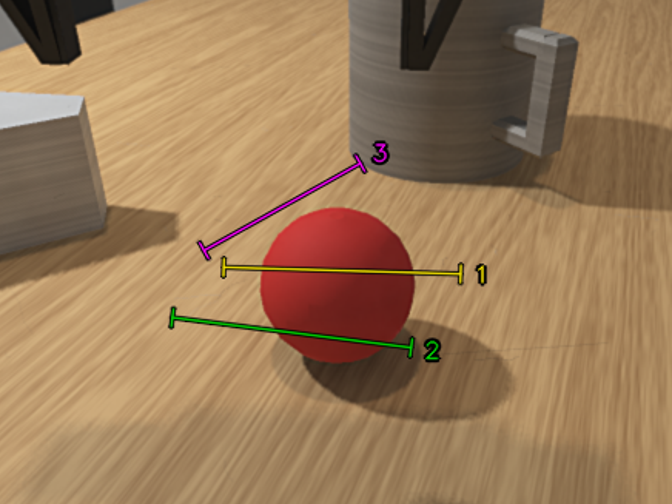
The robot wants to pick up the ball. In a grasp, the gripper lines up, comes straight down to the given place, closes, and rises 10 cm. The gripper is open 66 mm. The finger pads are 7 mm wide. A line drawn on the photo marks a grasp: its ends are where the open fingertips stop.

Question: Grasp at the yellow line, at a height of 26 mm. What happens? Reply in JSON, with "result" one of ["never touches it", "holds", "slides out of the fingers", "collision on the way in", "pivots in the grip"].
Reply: {"result": "holds"}
